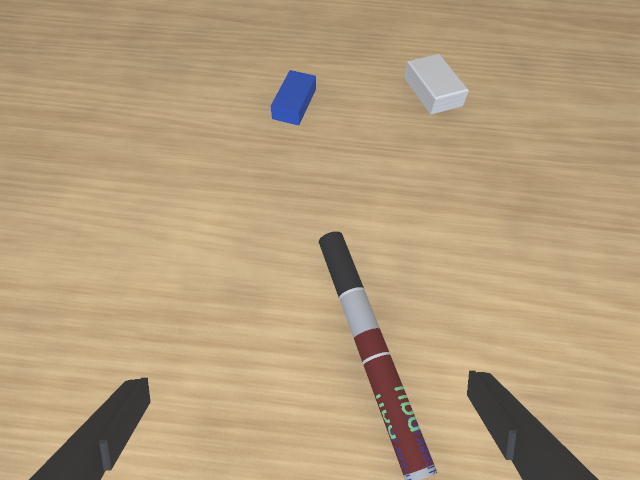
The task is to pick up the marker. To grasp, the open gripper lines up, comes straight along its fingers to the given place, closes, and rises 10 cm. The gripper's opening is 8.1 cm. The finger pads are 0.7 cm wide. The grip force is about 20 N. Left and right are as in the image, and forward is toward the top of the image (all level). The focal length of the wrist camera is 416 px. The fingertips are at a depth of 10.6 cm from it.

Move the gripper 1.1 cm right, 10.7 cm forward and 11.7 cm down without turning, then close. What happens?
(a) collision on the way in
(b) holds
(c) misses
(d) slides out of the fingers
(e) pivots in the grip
b
